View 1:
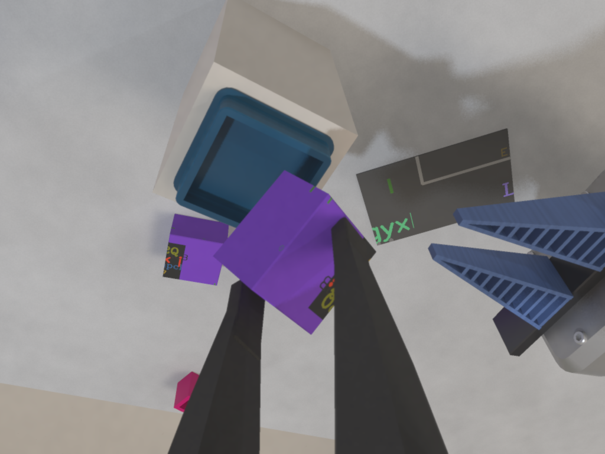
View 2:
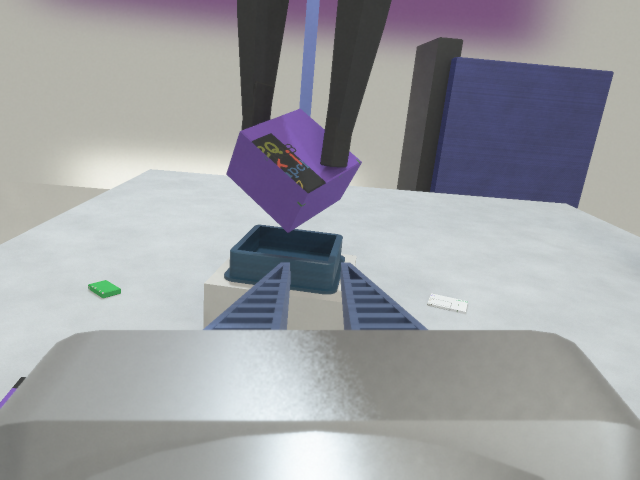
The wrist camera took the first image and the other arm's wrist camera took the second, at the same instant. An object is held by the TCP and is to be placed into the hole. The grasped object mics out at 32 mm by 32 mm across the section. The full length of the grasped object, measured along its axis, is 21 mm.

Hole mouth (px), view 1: [252, 181]
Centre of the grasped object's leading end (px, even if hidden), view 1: [277, 239]
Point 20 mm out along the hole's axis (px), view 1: [251, 215]
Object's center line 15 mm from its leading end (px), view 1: [307, 260]
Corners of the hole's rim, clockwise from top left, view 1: [226, 115], [323, 161], [274, 237], [183, 200]
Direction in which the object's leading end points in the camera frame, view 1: [-0.61, -0.39, 0.70]
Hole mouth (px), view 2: [290, 242]
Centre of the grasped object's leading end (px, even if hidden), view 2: [285, 188]
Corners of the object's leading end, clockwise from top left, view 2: [227, 175], [283, 150], [338, 200], [287, 232]
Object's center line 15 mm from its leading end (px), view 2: [298, 158]
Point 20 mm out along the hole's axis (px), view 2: [294, 194]
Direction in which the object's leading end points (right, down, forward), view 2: [-0.36, 0.60, 0.71]
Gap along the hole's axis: 24 mm
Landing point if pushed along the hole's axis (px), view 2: [281, 248]
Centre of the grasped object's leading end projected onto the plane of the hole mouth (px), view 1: [275, 197]

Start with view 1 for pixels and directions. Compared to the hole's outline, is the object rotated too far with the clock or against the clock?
with

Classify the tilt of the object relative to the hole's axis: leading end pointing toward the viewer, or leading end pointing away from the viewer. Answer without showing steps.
Away

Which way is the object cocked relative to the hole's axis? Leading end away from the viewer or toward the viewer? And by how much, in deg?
8 degrees away

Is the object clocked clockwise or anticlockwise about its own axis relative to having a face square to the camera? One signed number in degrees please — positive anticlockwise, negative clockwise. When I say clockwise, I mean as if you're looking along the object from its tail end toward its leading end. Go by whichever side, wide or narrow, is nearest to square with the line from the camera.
-6

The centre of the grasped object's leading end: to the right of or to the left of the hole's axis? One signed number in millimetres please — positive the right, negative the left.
8

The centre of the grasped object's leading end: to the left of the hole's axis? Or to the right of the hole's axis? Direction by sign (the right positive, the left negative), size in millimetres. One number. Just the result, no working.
8

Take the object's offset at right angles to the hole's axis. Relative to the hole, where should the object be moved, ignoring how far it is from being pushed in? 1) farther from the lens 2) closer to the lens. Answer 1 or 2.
2

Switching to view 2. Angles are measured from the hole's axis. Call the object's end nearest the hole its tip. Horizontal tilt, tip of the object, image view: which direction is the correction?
Right

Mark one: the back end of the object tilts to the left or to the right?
right

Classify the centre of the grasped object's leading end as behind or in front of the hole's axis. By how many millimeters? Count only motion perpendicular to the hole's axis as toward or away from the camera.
9 mm in front

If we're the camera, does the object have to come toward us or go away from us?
away from us

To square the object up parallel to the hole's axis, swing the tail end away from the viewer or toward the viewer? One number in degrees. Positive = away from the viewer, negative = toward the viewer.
31

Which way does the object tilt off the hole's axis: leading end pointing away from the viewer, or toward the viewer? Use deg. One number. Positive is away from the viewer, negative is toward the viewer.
31
